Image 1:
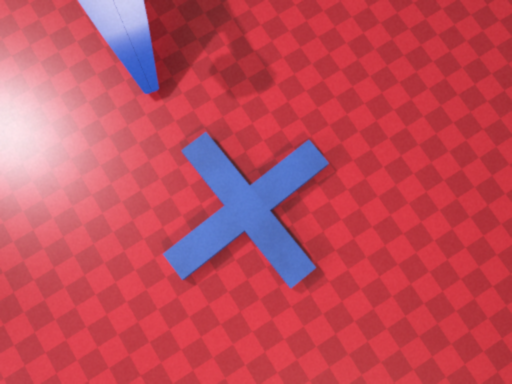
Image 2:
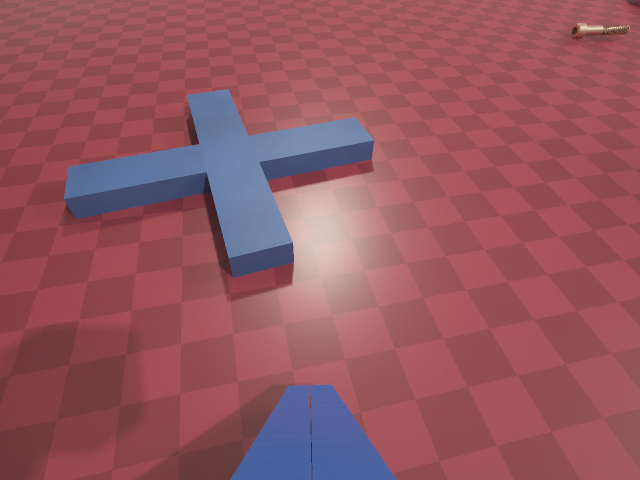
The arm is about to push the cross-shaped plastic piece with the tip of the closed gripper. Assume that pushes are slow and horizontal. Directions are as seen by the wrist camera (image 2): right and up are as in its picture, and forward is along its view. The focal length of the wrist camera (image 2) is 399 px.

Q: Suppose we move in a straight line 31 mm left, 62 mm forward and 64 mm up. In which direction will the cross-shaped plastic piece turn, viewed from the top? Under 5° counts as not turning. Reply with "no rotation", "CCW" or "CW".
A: no rotation
